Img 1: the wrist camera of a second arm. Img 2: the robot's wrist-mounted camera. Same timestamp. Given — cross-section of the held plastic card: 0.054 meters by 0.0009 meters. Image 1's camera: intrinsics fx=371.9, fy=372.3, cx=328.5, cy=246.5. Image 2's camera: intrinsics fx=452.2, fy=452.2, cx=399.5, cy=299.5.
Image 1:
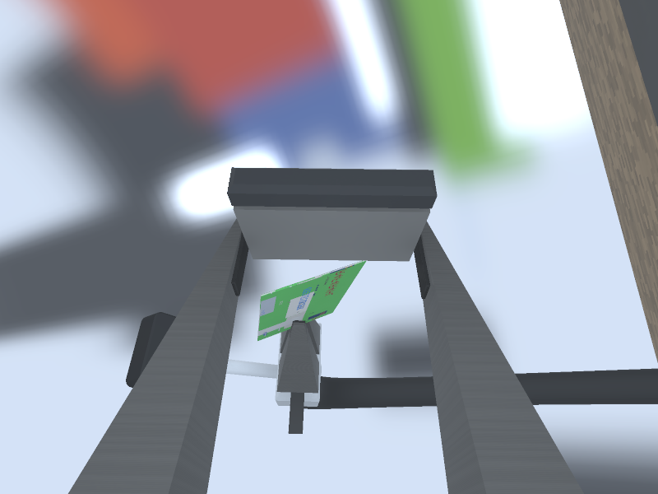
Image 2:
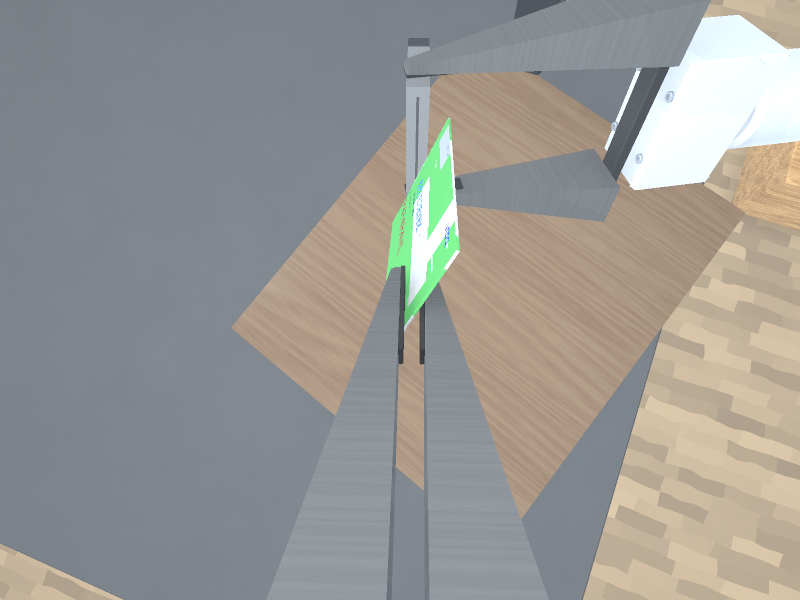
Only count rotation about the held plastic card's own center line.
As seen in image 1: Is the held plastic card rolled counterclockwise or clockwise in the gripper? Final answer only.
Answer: Counterclockwise
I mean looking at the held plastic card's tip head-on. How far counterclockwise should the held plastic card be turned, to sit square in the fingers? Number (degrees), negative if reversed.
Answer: -25
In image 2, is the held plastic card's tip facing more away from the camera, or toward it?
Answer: Away
